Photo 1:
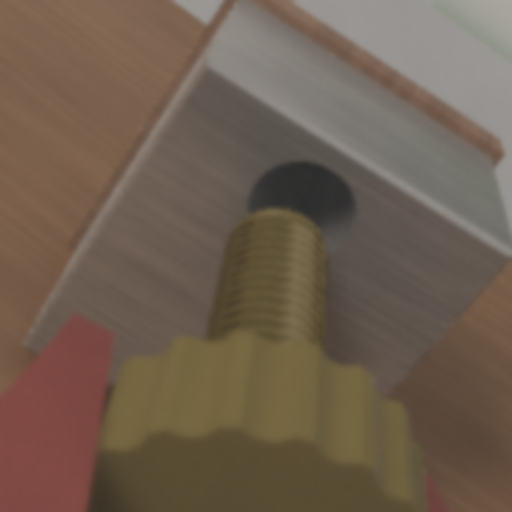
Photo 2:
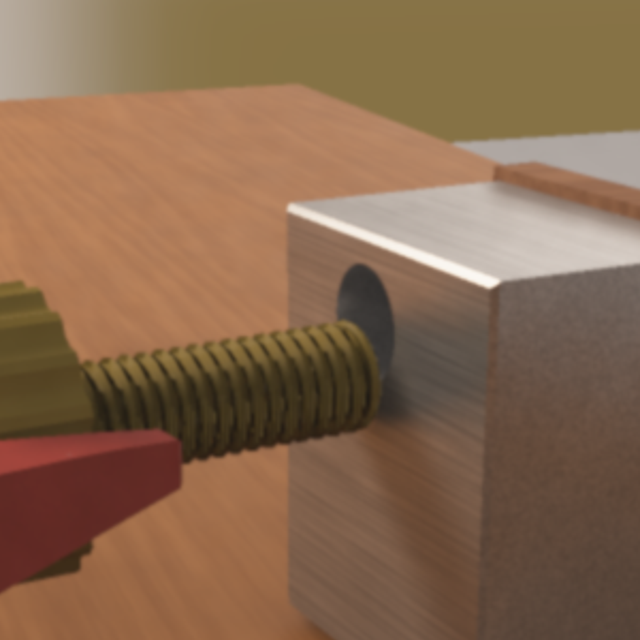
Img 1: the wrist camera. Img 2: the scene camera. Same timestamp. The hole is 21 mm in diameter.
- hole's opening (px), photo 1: (301, 211)
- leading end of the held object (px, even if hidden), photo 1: (276, 250)
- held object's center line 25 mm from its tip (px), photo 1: (266, 327)
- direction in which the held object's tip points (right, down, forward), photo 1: [0.05, -0.33, 0.94]
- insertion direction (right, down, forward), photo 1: [0.08, -0.30, 0.95]
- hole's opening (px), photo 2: (364, 323)
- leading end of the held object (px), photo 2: (353, 375)
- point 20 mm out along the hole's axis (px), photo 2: (261, 338)
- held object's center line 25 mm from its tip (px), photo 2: (226, 397)
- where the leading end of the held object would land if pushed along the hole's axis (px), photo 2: (364, 374)
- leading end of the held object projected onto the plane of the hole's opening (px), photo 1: (277, 245)
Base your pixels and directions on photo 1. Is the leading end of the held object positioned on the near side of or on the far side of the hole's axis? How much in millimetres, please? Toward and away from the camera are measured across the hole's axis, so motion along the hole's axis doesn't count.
8.3 mm to the far side
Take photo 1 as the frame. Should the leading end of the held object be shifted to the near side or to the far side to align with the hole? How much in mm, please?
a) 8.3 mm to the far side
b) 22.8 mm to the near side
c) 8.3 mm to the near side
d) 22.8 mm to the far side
c
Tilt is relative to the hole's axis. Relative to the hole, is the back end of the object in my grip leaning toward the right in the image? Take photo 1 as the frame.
Yes
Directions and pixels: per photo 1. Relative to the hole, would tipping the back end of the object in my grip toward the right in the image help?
No
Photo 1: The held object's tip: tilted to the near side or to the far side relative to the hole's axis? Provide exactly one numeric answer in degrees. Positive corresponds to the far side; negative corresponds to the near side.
-1
